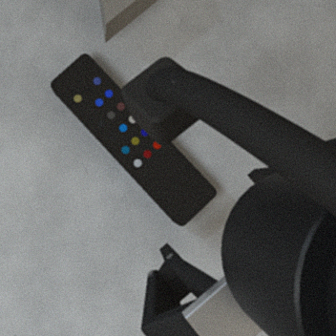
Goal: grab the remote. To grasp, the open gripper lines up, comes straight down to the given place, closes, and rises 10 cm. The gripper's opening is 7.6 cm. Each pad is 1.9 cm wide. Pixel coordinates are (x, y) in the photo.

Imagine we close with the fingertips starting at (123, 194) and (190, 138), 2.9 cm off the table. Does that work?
No
